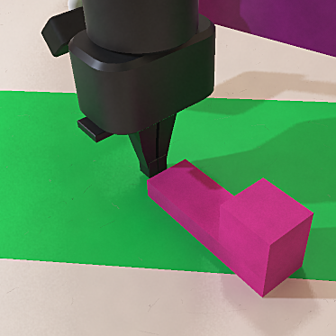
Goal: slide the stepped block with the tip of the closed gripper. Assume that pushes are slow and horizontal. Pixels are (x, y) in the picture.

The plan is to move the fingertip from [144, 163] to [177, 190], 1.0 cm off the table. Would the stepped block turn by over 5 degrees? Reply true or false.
false
